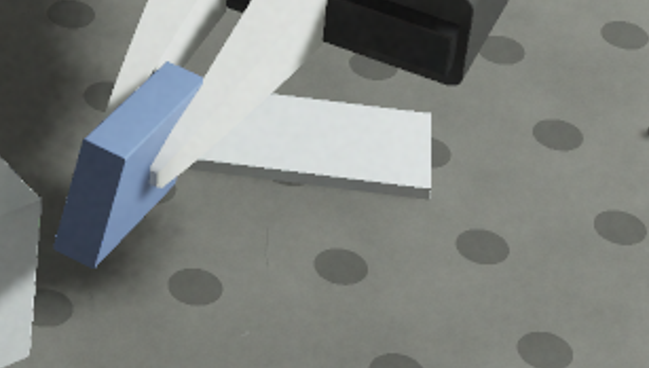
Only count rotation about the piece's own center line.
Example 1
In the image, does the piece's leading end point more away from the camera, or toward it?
toward

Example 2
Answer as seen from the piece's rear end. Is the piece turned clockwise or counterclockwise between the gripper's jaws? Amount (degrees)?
5 degrees counterclockwise
